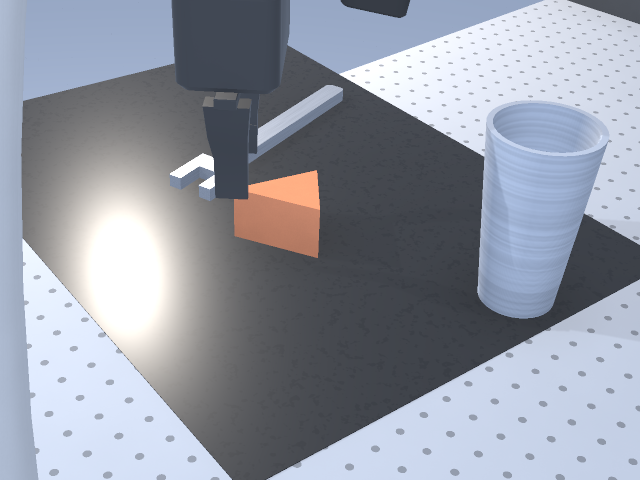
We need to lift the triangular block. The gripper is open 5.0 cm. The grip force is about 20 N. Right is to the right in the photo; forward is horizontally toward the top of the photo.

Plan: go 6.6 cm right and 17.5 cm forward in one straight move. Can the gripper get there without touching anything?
Yes
